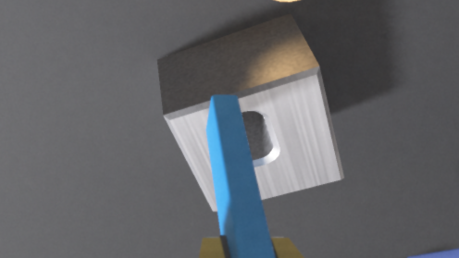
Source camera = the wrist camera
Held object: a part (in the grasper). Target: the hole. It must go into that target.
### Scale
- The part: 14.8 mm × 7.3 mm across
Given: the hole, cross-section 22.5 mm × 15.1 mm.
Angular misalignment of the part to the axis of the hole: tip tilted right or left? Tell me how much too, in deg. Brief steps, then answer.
Tip at (221, 112)
30 mm back along its center line: (237, 199)
If it were straight, that would be at (242, 198)
The difference has a component of 5.5 px left
At about 4.3 px/mm, that's 5.5 / 4.3 = 1.3 mm
Its tail end leans asin(1.3 / 30) = 2° that way, so its tip points right
Final answer: Right, 2°

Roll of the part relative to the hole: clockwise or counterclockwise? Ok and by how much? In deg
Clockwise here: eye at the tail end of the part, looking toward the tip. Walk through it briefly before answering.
Across its tip, its midline runs from (211, 112) to (231, 112)
Matched to the hole, that would run from (211, 115) to (230, 109)
So it's rolled about 24° clockwise
Final answer: Clockwise, 24°

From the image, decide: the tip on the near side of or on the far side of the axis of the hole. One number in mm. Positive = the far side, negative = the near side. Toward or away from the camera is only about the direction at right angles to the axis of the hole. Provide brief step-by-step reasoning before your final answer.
Tip at (221, 112), hole at (246, 142)
Gap along the axis ≈ 4.2 mm
Pushed straight in, it lands at (218, 102)
Its miss has a component of 44.4 px to the near side
Scale that way ≈ 2.34 px/mm
Offset = 44.4 / 2.34 = 19.0 mm
Final answer: -19.0

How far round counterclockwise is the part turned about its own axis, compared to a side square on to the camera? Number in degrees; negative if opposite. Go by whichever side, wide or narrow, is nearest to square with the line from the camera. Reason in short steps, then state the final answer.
Across its tip, its midline runs from (211, 112) to (231, 112)
Square to the camera, that would run from (211, 114) to (231, 110)
So it's rolled about 15° clockwise
Final answer: -15
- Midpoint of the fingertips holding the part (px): (241, 247)
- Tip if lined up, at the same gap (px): (248, 151)
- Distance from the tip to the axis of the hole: 19.5 mm
